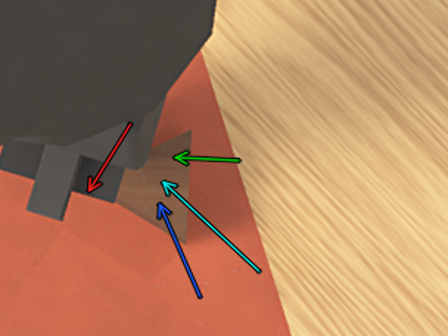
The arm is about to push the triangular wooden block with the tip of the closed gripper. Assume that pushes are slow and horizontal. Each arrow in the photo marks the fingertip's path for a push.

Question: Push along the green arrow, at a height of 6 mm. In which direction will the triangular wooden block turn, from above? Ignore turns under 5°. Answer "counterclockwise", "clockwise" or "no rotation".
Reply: counterclockwise
